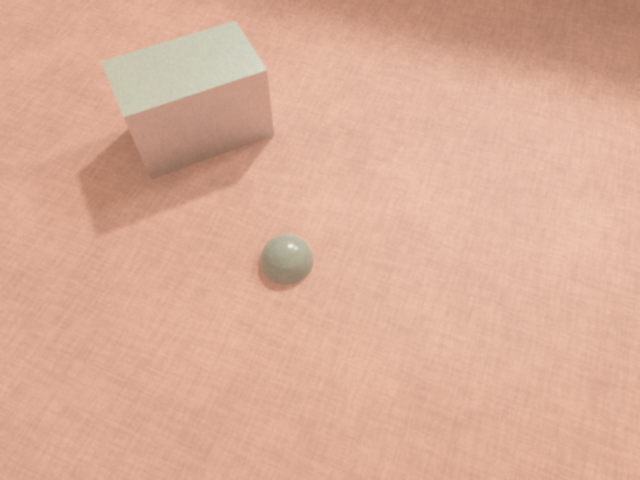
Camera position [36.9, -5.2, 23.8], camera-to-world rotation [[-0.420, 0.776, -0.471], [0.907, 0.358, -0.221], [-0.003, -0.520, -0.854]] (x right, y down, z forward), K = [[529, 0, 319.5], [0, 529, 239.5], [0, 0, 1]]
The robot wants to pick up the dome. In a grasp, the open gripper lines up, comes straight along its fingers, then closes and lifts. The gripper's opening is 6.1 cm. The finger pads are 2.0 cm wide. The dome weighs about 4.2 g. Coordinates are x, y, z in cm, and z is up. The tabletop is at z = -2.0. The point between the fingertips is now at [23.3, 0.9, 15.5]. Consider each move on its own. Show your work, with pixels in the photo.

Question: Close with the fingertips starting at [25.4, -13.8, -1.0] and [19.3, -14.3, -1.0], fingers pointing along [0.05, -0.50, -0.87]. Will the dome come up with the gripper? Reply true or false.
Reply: Open fingertips: [266, 256] and [305, 172]
Their height above the table: 1.0 cm
Way in: a finger hits the dome at [287, 260].
Answer: false

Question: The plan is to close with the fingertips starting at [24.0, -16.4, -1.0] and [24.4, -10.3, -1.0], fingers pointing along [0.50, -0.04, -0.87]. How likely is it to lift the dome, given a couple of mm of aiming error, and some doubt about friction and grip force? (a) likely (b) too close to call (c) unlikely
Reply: Open fingertips: [236, 219] and [332, 265]
Their height above the table: 1.0 cm
Way in: clear.
The fingers overlap it by 0.4 cm from their tips.
They meet a corner or a slope.
That's too steep for friction to hold.
Answer: c
